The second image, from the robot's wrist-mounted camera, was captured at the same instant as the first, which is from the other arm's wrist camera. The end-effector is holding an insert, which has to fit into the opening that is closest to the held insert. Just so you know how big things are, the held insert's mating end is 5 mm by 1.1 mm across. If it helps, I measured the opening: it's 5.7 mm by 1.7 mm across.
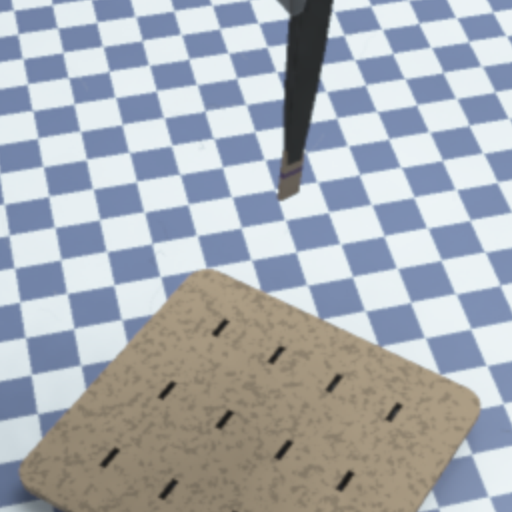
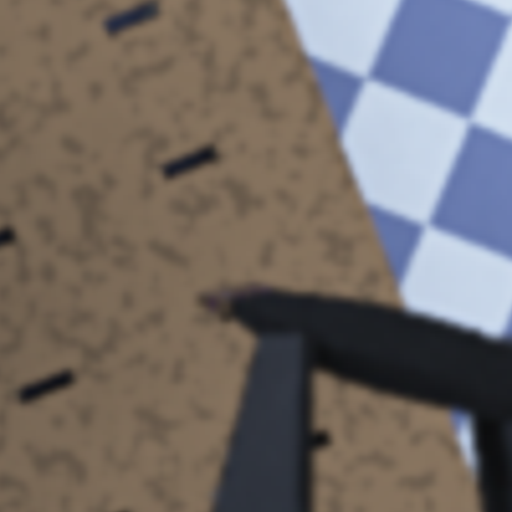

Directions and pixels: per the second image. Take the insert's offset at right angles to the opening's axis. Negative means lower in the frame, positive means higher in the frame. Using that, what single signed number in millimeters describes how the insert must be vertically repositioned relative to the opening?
+4 mm

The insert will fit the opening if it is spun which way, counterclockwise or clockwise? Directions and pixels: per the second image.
counterclockwise

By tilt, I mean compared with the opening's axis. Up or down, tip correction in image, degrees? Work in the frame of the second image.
Up 4°

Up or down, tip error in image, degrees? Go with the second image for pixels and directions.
Down 4°

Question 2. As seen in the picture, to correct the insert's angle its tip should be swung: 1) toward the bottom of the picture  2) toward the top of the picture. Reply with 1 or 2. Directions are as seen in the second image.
2

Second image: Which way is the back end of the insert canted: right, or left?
It's canted right.

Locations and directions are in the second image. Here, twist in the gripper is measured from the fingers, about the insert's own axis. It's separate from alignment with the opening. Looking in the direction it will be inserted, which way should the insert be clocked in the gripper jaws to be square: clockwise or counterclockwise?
Clockwise

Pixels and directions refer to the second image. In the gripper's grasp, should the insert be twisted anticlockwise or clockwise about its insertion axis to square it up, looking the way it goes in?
Clockwise
